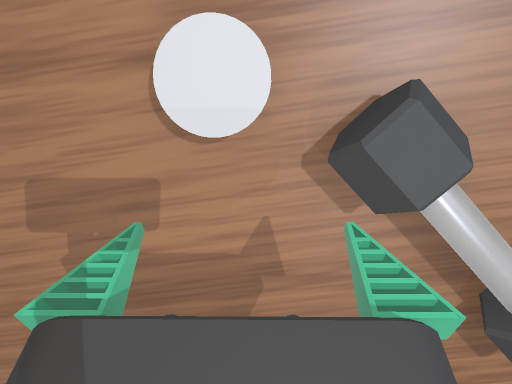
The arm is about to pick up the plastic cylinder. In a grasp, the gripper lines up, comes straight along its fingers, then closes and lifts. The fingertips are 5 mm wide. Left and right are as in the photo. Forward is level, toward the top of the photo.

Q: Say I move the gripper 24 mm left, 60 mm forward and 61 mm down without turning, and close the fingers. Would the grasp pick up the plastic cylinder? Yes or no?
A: Yes

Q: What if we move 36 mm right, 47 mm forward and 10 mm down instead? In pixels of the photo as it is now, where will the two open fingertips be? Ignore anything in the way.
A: (226, 111) and (434, 108)

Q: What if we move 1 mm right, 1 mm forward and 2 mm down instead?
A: (146, 223) and (346, 223)

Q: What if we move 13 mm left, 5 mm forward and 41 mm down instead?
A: (145, 191) and (303, 190)

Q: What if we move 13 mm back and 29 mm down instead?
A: (165, 231) and (330, 230)

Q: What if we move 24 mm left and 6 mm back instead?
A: (89, 238) and (287, 237)

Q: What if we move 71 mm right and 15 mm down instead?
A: (306, 216) and (494, 216)

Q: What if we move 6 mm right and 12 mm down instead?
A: (165, 217) and (351, 216)
